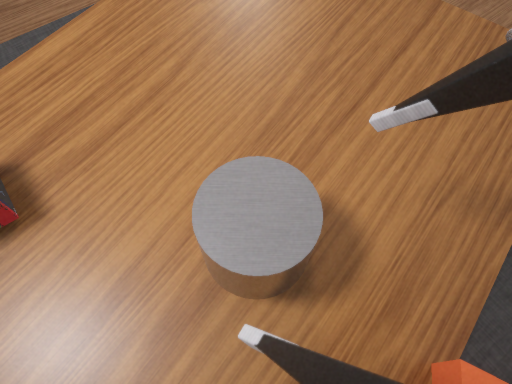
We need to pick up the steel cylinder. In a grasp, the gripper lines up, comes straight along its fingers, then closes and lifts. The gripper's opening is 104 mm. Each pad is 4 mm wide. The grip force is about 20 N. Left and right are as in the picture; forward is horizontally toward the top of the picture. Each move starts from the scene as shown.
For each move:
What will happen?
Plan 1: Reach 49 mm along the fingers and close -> It's held firmly, and lifts cleanly.
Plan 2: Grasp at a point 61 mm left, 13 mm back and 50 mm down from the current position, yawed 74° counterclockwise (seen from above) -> It slips out as the fingers close.
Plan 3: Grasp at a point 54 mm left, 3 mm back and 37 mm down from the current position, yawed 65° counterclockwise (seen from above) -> It slips out as the fingers close.
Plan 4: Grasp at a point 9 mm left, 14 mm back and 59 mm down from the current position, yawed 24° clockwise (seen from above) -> A finger catches its edge, and pushes it aside.
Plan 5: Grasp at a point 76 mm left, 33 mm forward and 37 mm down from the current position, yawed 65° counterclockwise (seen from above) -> A finger hits the steel cylinder on the way in.
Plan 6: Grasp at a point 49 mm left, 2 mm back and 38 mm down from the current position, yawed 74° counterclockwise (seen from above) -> It slips out of the fingers as they lift.
